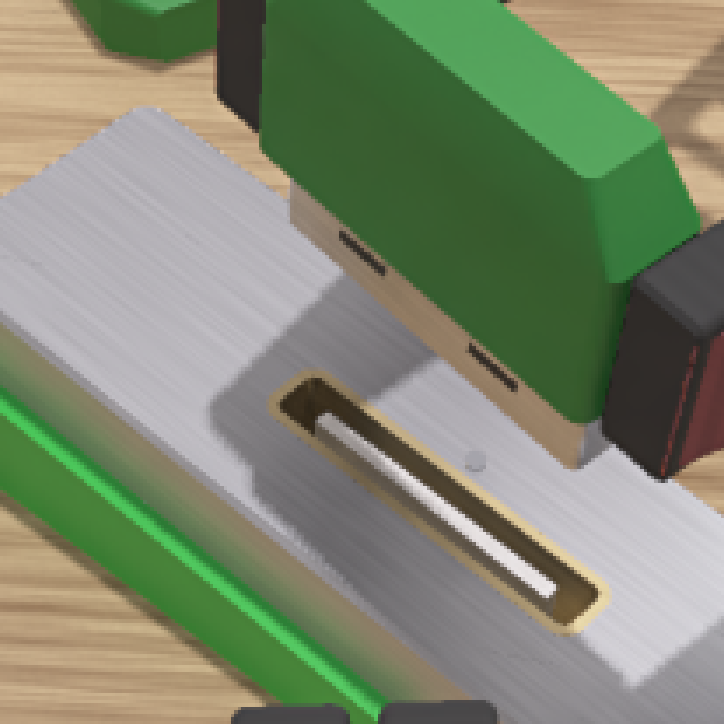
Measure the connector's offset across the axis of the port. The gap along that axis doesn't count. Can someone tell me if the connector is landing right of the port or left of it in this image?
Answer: It's landing left of it.
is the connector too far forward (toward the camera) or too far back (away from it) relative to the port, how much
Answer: too far forward, 2 mm
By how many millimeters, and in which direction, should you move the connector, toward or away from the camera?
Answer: 2 mm away from the camera
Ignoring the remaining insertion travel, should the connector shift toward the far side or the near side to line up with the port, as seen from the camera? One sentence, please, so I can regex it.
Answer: It should shift toward the far side.
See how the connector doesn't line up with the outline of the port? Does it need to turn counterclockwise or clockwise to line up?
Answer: counterclockwise
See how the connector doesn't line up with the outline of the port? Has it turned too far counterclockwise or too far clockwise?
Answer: clockwise
